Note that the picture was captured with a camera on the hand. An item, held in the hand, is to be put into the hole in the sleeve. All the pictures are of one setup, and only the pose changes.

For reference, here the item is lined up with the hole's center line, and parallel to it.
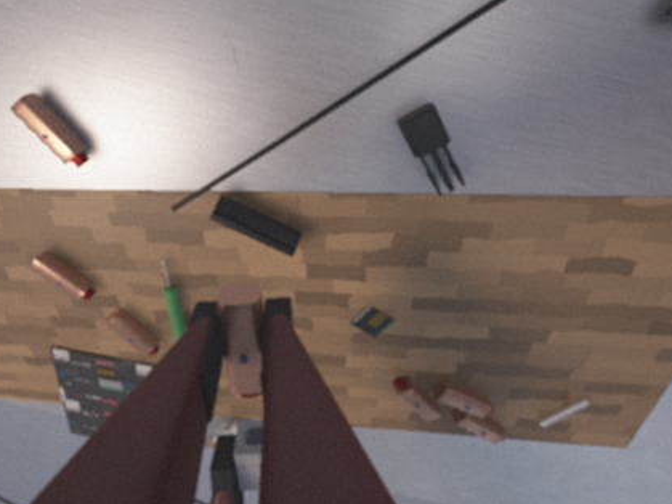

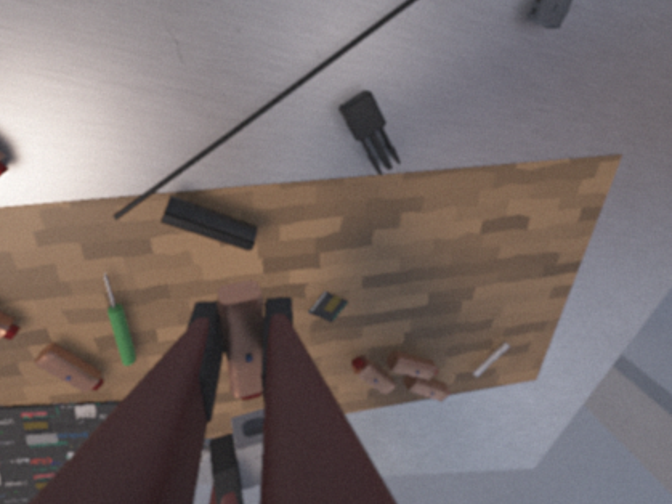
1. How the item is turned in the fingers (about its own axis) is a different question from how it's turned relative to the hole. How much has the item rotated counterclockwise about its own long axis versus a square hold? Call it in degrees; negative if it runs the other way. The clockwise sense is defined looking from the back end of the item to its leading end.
15
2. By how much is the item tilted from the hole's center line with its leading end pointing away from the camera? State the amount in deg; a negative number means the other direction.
0
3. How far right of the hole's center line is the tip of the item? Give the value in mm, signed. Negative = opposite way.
0.4

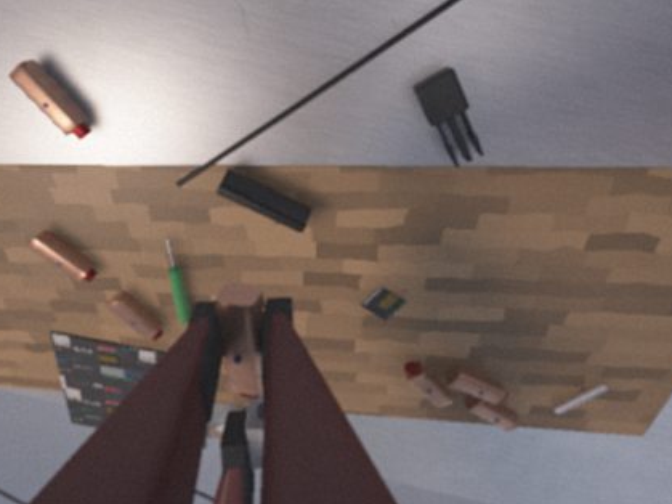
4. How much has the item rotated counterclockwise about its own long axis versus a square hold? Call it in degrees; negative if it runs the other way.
-17
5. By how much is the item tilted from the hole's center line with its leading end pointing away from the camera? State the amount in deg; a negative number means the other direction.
0
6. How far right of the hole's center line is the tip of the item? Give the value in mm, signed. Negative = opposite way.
-6.2

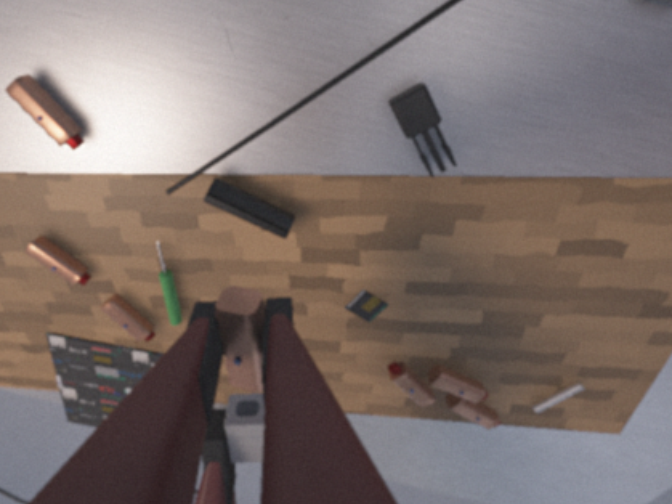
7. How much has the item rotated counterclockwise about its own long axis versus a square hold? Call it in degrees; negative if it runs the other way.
-18
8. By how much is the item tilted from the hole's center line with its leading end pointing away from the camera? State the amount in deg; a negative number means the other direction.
7
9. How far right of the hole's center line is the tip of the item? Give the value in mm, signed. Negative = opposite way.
2.9

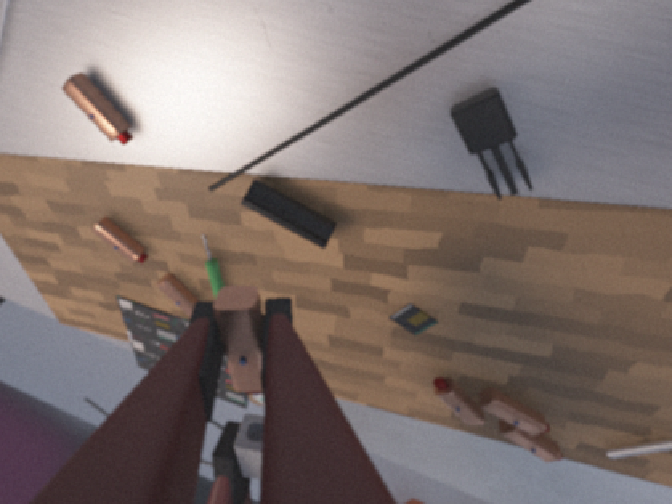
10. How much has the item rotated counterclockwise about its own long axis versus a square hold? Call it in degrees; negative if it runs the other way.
-5
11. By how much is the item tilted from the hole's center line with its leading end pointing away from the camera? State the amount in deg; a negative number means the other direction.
-2
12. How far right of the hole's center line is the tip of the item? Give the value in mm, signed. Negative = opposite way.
2.8

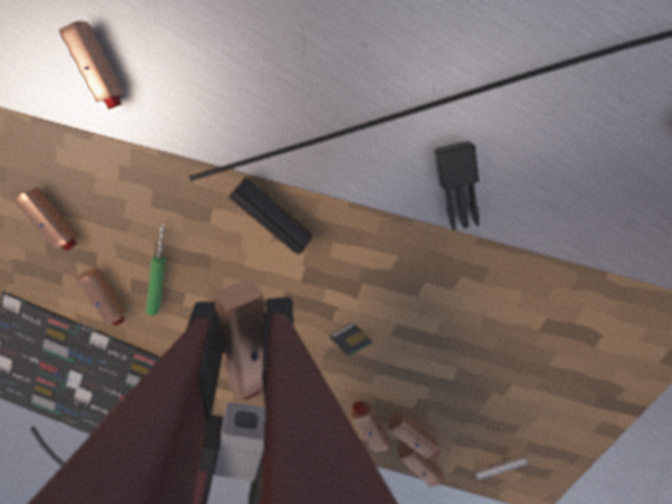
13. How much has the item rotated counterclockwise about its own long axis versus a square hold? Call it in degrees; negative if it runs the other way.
31
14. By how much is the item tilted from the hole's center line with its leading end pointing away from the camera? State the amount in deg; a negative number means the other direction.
5
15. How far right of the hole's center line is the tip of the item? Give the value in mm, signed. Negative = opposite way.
-1.1

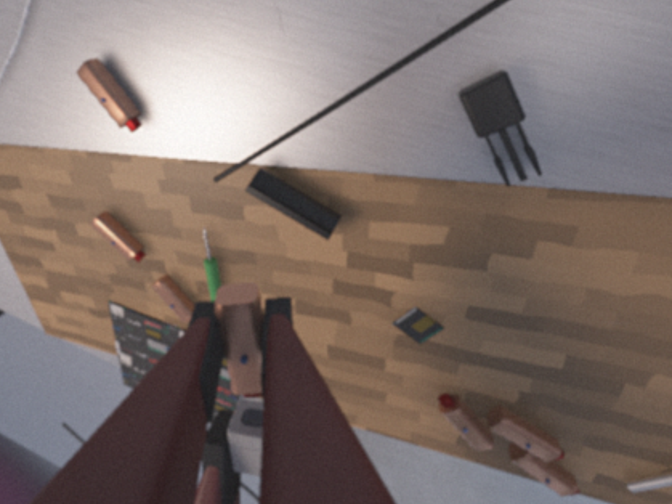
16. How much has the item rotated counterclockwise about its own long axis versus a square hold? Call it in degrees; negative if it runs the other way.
0
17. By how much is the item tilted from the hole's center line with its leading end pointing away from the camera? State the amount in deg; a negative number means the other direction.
-1
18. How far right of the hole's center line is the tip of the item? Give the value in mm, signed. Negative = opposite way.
1.3

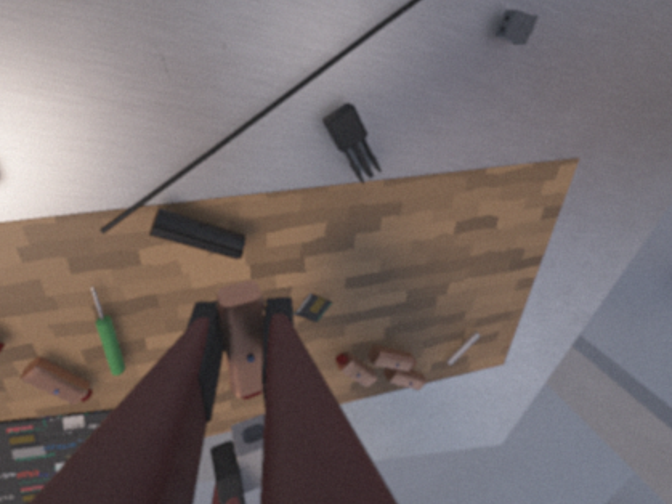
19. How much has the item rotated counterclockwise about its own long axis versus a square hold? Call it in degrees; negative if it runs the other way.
20
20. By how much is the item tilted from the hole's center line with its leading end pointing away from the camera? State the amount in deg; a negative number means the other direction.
0
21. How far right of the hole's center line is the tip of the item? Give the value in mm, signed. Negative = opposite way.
1.2
